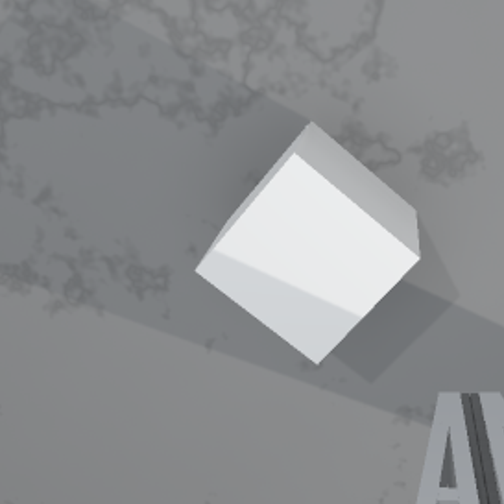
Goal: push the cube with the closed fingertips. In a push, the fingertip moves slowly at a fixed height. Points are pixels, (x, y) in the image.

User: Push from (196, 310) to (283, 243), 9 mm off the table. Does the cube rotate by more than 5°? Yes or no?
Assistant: No
